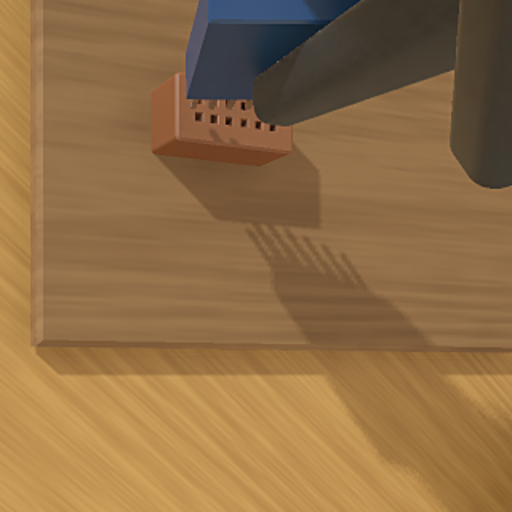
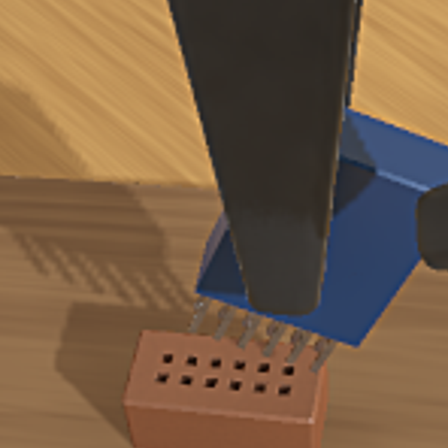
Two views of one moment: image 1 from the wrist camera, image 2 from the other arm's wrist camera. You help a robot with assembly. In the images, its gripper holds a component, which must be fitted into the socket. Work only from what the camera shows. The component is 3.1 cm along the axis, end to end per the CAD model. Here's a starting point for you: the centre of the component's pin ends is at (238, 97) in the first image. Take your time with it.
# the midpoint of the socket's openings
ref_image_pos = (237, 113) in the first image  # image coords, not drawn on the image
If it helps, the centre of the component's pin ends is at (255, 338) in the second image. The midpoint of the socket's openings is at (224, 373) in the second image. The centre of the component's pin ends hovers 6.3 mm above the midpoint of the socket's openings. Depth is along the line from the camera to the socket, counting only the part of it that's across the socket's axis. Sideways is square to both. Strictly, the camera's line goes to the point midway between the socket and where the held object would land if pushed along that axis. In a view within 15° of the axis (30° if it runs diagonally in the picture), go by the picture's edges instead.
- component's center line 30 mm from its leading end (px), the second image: (369, 149)
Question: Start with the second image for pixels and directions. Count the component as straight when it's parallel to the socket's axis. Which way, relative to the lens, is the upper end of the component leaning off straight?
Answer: Toward the lens
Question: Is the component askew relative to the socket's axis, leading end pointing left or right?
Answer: left
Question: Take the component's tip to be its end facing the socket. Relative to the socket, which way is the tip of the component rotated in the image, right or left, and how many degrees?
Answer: Left, 21 degrees
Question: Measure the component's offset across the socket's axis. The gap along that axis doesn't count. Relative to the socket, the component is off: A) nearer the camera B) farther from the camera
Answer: A
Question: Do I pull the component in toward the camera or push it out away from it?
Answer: Push it out away from the camera, 0.9 mm.
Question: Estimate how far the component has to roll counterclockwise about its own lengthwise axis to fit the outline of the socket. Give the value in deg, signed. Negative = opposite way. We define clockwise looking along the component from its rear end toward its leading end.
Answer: 0
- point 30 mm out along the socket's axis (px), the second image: (198, 166)
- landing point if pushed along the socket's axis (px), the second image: (259, 376)
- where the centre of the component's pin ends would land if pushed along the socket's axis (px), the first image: (216, 110)
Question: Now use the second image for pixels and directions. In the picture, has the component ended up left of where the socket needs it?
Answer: No
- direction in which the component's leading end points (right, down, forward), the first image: [-0.03, 0.01, 1.00]
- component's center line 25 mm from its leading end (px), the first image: (275, 18)
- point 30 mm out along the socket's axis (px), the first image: (373, 39)
